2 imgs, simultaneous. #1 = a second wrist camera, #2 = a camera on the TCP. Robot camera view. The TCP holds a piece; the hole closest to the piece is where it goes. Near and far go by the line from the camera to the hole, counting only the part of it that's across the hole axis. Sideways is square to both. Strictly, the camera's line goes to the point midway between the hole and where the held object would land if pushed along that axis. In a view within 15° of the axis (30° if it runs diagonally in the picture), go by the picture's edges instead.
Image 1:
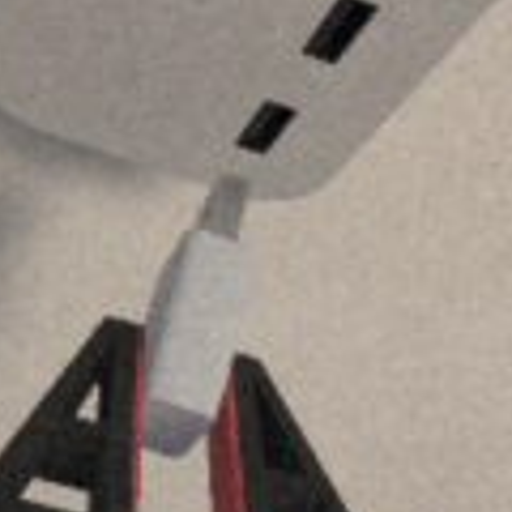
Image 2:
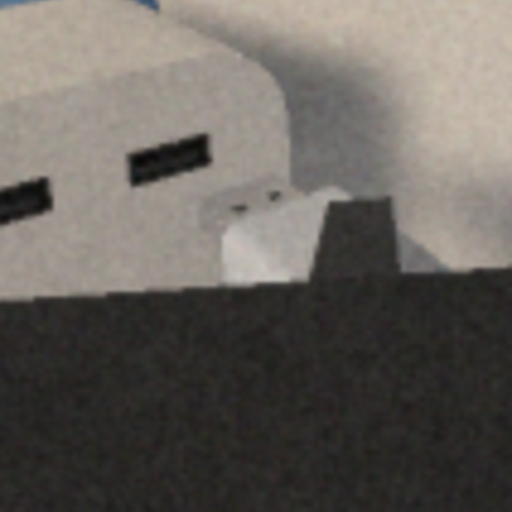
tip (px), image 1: [224, 197]
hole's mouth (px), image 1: [265, 128]
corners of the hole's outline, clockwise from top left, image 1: [266, 98], [299, 110], [264, 156], [232, 145]
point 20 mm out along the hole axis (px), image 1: [246, 243]
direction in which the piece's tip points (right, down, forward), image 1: [0.25, -0.84, 0.48]
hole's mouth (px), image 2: [170, 159]
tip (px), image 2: [236, 199]
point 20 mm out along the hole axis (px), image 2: [243, 209]
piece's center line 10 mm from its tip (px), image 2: [276, 230]
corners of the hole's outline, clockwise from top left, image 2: [125, 154], [209, 131], [212, 165], [130, 189]
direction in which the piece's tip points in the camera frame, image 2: [-0.56, -0.41, 0.72]
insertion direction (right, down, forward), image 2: [-0.56, -0.34, 0.76]
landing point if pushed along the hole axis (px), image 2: [197, 173]
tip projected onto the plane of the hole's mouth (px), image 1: [235, 135]
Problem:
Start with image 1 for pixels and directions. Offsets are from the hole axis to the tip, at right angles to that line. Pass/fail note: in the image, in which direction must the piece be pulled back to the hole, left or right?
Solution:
Right
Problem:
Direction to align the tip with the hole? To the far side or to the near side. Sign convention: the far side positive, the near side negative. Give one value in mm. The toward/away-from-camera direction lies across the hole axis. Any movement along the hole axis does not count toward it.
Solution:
-2.9
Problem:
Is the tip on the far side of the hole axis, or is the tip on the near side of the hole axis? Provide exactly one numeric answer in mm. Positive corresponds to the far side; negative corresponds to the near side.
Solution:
2.9
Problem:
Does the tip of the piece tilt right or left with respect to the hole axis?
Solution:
right
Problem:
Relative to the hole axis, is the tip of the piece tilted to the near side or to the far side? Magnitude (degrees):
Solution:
1° to the far side
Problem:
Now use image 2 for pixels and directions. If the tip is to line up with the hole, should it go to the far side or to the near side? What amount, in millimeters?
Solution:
5.0 mm to the near side
